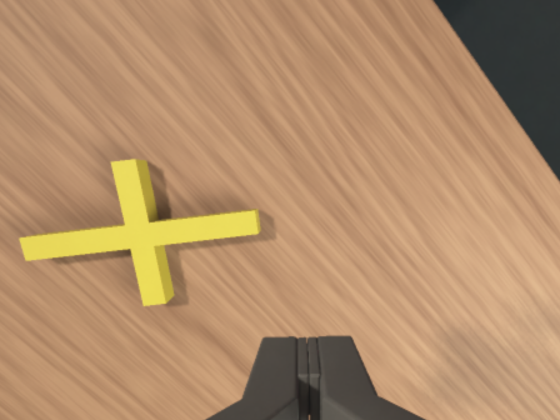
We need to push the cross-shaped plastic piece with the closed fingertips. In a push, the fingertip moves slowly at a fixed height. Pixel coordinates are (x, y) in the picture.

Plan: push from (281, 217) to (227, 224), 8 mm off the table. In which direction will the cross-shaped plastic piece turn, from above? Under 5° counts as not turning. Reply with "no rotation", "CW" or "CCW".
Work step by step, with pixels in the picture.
In the picture, it goes mostly left.
The center of mass is at (145, 233).
The push's line passes through the center of mass.
Pushing left, through the center of mass, slides it with almost no turn.
Answer: no rotation
